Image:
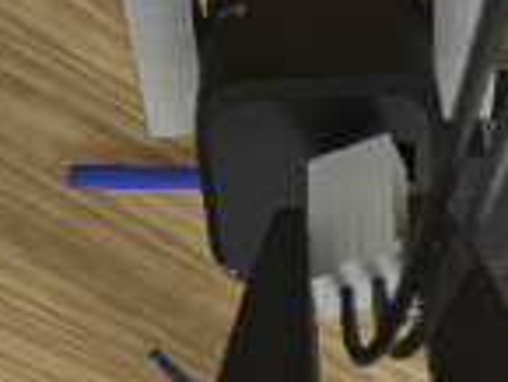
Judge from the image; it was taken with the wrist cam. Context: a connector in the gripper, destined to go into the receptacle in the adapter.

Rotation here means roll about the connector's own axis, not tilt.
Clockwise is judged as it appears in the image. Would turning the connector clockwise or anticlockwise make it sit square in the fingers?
clockwise
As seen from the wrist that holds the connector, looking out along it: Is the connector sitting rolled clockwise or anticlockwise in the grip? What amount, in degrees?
19° anticlockwise
